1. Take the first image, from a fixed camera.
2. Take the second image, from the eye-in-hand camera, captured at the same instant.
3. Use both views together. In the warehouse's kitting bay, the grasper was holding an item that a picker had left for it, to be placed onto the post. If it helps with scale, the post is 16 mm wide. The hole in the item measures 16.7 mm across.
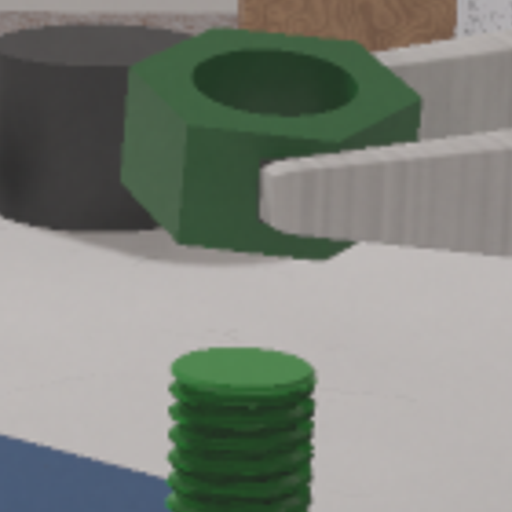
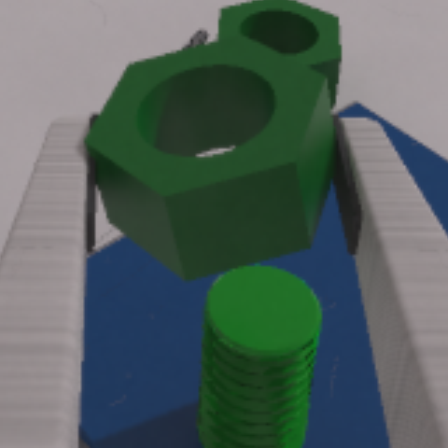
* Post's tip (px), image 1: (242, 365)
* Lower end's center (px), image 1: (262, 200)
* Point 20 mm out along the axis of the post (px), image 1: (248, 185)
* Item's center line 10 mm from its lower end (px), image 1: (271, 113)
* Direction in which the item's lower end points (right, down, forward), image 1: [0.01, 0.90, 0.44]
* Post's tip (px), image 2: (262, 305)
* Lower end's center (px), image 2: (224, 193)
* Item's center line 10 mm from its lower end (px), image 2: (210, 131)
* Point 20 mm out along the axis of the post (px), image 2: (274, 194)
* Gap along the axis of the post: 1.99 cm
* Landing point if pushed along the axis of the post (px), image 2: (216, 304)
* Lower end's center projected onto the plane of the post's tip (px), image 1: (257, 382)

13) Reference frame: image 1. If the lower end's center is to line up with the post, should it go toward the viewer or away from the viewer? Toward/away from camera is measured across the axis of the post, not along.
Away

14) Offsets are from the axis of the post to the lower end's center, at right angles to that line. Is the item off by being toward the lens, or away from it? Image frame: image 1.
Toward the lens, 5.9 mm.

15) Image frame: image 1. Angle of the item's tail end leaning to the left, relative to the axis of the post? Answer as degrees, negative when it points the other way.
-3

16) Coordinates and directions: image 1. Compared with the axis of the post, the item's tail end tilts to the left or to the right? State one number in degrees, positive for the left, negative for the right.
-3

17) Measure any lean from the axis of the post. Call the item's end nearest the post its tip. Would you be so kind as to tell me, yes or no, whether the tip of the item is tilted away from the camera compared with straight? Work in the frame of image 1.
Yes

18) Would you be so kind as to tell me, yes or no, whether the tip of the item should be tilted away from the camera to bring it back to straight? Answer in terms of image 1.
No

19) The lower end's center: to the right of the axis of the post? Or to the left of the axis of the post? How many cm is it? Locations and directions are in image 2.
Left, 0.61 cm

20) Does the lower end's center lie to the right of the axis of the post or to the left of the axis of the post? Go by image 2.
Left

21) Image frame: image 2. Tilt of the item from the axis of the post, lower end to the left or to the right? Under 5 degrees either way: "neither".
Right

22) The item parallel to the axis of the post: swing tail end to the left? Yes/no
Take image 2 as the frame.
No
